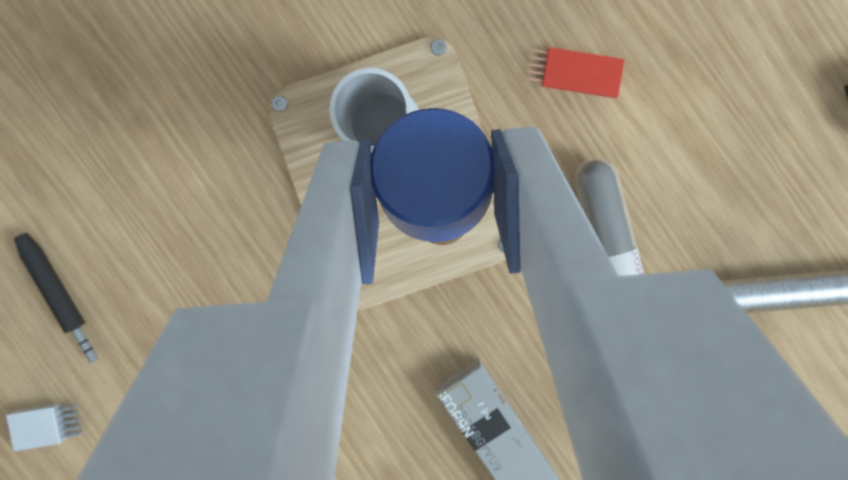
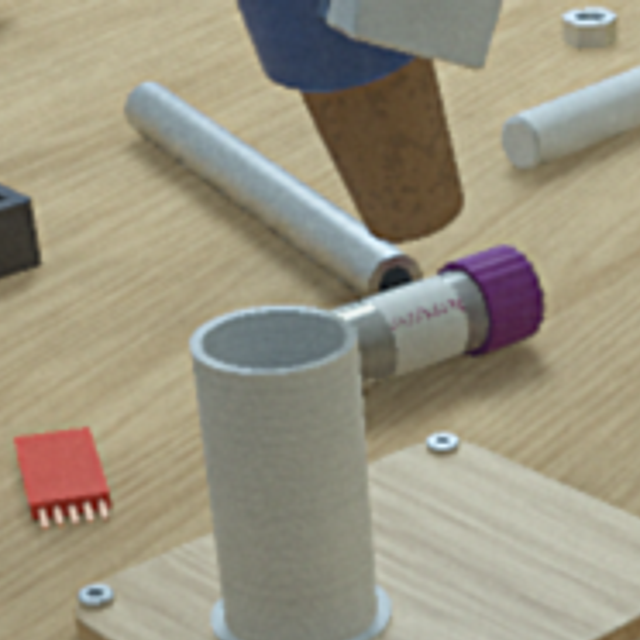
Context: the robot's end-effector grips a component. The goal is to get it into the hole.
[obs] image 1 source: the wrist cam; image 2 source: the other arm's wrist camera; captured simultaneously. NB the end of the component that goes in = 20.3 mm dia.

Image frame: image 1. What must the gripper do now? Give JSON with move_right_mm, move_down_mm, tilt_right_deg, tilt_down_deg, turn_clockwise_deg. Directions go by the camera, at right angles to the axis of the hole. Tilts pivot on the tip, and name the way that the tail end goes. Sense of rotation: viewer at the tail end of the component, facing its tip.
{"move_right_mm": -21.0, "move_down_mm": -31.4, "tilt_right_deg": 4, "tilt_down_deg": 17, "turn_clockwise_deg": 0}
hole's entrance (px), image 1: x=370, y=109
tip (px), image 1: x=442, y=217
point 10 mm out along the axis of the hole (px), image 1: x=367, y=105
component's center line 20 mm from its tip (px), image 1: x=438, y=197
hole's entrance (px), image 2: x=273, y=338
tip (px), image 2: x=415, y=213
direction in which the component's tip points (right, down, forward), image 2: [0.24, 0.66, 0.71]
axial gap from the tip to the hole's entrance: 6.3 mm
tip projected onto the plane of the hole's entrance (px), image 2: x=417, y=252
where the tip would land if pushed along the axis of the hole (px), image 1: x=441, y=216

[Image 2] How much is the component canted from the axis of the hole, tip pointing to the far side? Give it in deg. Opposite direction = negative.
+10

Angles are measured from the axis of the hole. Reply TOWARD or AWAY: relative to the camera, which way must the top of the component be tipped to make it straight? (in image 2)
AWAY

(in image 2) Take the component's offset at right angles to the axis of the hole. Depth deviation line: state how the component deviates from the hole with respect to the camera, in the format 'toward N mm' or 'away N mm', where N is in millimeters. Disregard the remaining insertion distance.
away 30.3 mm
